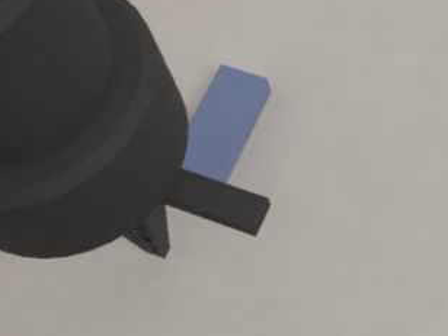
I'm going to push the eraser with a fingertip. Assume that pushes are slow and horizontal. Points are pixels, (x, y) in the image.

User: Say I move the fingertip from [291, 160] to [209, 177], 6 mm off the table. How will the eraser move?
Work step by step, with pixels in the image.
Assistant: In the image, it goes mostly left.
The center of mass is at [219, 131].
The push's line passes below the center of mass.
Pushing left, below the center of mass, turns it clockwise.
Answer: It slides, and turns clockwise by about 20° (seen from above).
